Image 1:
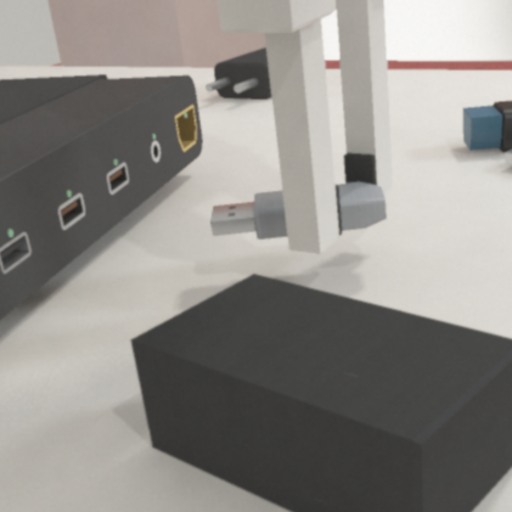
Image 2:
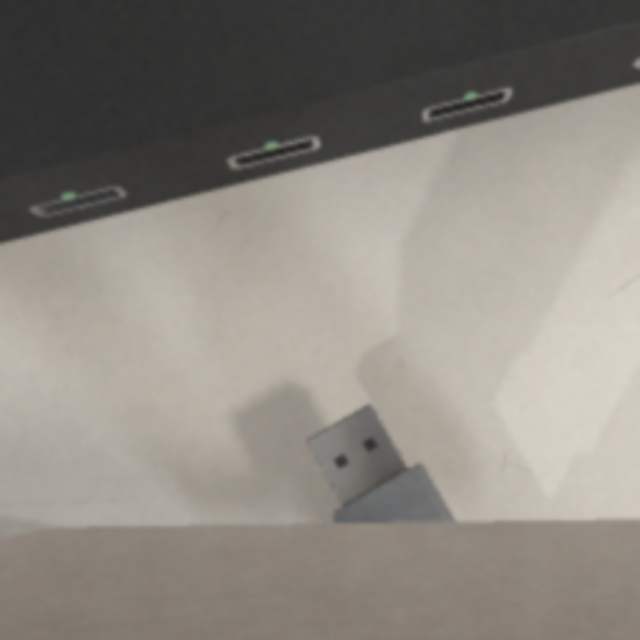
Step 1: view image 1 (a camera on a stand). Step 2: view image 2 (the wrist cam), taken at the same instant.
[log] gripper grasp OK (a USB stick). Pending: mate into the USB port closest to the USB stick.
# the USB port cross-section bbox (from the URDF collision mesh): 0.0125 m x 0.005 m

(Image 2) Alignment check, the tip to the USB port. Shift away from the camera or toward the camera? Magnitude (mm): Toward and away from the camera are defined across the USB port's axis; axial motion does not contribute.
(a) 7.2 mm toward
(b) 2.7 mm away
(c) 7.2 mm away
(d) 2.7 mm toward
d
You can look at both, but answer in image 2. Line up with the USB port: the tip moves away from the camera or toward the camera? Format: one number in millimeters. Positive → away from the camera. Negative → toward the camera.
-2.7
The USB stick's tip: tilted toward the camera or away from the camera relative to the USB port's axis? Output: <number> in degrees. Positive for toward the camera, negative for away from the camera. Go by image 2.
-1.6
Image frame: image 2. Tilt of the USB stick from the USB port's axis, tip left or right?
Left
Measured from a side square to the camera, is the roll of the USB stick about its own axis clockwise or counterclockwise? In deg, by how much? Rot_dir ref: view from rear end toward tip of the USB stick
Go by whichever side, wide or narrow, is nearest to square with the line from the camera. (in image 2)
5.0° counterclockwise
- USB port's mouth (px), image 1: (72, 211)
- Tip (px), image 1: (212, 220)
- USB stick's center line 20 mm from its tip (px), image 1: (284, 213)
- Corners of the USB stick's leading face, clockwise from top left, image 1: (213, 205), (215, 220), (212, 236), (210, 221)
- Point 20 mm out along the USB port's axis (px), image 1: (135, 211)
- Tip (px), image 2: (339, 421)
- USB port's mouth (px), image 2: (274, 152)
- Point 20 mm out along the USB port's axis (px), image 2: (306, 275)
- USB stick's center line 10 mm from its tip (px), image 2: (370, 475)
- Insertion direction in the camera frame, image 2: [-0.25, -0.97, 0.00]
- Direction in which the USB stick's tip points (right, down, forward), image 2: [-0.50, -0.87, 0.01]
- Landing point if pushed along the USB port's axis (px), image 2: (270, 158)
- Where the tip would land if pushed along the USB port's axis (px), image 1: (72, 220)
